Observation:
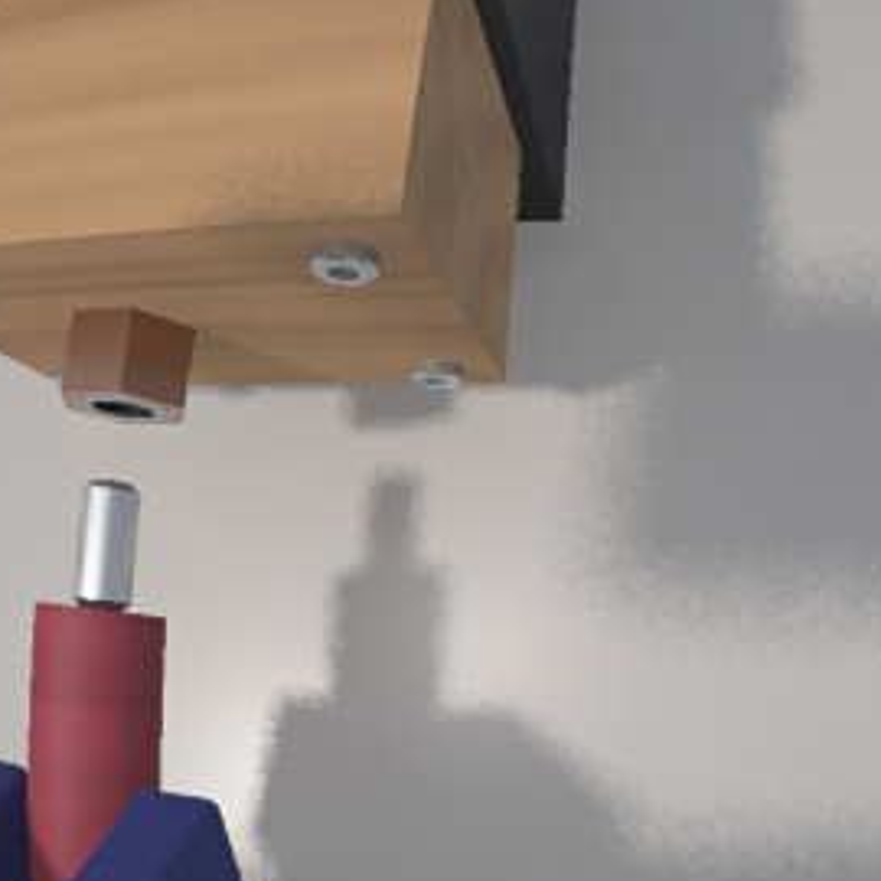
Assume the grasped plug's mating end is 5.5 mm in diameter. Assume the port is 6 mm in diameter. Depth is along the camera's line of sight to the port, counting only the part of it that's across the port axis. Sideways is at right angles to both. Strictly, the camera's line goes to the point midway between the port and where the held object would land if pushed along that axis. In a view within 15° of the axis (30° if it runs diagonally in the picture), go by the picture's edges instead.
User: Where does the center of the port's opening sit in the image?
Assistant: (123, 409)

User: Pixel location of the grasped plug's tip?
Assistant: (112, 483)

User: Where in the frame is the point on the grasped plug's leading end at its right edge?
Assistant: (133, 486)

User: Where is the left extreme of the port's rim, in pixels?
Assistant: (91, 404)

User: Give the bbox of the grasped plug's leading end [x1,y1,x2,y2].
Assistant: [92, 479, 133, 487]

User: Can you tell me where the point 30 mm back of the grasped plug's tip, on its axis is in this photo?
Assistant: (95, 829)

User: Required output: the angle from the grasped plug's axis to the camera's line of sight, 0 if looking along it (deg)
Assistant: 82 deg

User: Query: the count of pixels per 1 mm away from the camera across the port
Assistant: 2.4

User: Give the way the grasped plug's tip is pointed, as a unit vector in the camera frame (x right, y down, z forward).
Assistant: [0.01, -0.97, 0.26]

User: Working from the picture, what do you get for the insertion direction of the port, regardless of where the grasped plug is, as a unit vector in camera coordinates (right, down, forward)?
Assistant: [0.00, -0.97, 0.25]

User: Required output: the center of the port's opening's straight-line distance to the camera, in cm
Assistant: 9.0 cm

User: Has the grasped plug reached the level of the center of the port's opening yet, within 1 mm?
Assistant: No

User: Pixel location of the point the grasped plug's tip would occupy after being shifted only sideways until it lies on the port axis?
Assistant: (114, 483)

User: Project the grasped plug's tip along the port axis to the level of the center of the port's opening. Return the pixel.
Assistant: (122, 409)

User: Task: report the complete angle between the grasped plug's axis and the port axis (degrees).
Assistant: 1 deg
